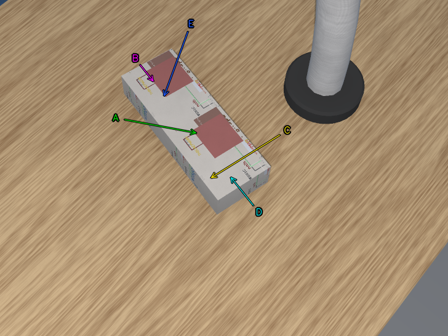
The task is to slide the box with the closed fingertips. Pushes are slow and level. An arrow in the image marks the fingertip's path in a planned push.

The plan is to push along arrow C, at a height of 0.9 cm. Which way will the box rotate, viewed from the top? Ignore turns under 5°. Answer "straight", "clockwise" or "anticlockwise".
clockwise
